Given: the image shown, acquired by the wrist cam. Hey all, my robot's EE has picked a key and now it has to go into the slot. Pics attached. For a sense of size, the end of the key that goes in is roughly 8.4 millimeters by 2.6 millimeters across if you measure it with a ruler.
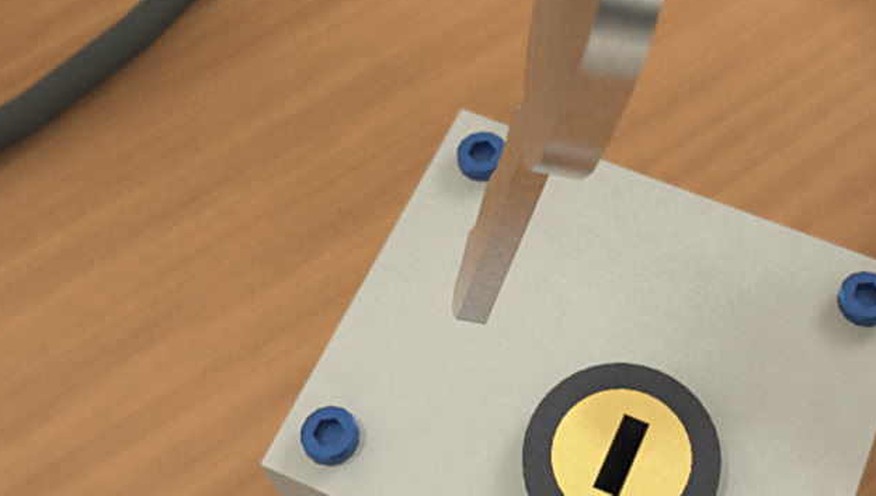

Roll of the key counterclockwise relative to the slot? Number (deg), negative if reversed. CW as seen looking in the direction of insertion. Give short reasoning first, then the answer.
Across its tip, its midline runs from (452, 298) to (481, 303)
Matched to the slot, that would run from (454, 294) to (480, 307)
So it's rolled about 21° counterclockwise
So: 21
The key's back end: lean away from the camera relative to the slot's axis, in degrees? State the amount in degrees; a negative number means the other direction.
7
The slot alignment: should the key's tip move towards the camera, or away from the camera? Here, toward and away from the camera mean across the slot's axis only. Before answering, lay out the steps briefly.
Tip at (467, 300), slot at (621, 455)
Gap along the axis ≈ 24.1 mm
Pushed straight in, it lands at (484, 399)
Its miss has a component of 64.5 px away from the camera
Scale that way ≈ 9.19 px/mm
Offset = 64.5 / 9.19 = 7.0 mm
So: towards
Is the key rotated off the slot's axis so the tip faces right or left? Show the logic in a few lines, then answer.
Tip at (467, 300)
30 mm back along its center line: (553, 82)
If it were straight, that would be at (435, 119)
The difference has a component of 118.8 px right
At about 13.77 px/mm, that's 118.8 / 13.77 = 8.6 mm
Its back end leans asin(8.6 / 30) = 17° that way, so its tip points left
So: left
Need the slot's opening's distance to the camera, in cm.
14.3 cm
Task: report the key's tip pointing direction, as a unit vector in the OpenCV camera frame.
[-0.25, 0.62, 0.75]
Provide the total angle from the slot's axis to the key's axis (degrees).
18°
